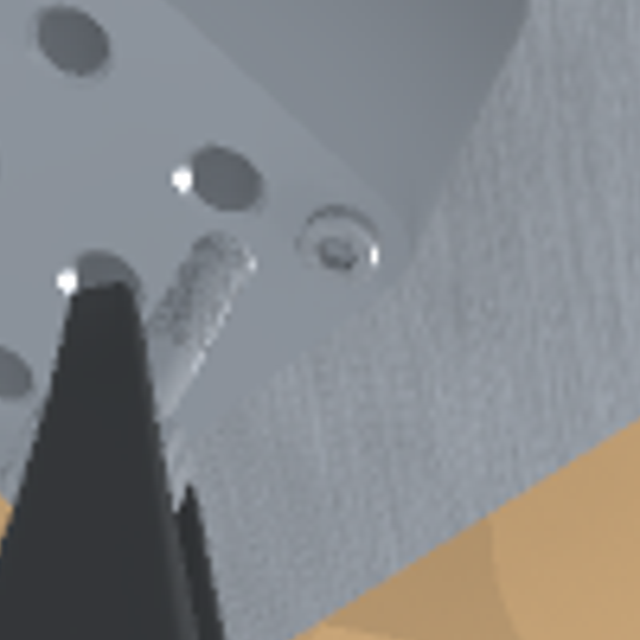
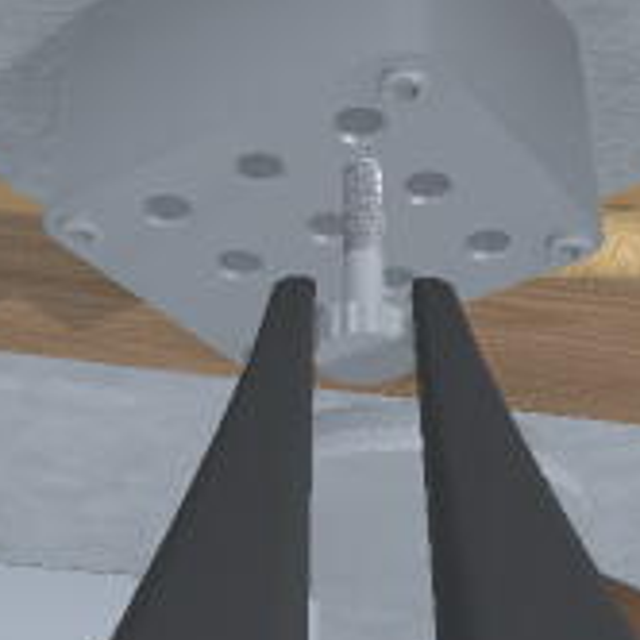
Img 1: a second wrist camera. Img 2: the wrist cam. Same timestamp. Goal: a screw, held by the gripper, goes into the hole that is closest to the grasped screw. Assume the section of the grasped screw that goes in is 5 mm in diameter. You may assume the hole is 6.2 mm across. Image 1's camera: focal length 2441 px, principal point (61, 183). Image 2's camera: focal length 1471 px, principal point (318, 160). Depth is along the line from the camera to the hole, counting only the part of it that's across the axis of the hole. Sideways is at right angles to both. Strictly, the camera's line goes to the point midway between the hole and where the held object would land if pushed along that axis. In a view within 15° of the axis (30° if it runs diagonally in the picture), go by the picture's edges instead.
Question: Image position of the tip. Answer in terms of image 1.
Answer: (223, 257)

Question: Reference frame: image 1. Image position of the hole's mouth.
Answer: (221, 185)

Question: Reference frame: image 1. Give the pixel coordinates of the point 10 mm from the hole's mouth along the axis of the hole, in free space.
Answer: (178, 255)

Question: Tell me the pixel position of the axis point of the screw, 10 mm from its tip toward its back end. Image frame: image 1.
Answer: (178, 333)

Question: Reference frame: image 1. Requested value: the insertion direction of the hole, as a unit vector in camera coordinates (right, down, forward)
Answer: [0.38, -0.54, 0.75]

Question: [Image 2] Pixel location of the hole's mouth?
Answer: (359, 126)

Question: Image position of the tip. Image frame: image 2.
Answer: (362, 168)

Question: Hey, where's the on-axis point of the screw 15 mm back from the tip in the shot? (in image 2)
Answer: (363, 268)

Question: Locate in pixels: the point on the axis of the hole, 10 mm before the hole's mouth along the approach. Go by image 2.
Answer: (360, 186)

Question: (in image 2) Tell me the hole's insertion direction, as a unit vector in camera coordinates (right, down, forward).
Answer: [0.01, -0.79, 0.62]

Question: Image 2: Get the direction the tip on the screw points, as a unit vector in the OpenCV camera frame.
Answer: [0.01, -0.79, 0.62]

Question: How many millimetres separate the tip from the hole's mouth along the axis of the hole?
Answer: 10.1 mm

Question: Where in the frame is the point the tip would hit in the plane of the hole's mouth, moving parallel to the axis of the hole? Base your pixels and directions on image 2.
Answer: (361, 107)

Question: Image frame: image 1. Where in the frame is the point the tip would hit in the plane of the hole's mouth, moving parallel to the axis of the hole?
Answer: (265, 186)

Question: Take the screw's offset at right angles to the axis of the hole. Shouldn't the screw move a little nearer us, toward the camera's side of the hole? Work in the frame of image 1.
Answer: No

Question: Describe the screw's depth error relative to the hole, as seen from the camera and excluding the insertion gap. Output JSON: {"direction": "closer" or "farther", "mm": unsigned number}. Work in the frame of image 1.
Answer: {"direction": "closer", "mm": 2.3}

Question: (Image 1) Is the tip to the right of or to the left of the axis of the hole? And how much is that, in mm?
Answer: 3.0 mm right

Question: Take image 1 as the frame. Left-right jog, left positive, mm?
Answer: 3.0 mm

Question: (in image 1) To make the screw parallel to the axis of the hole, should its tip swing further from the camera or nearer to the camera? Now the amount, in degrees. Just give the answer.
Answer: 0°
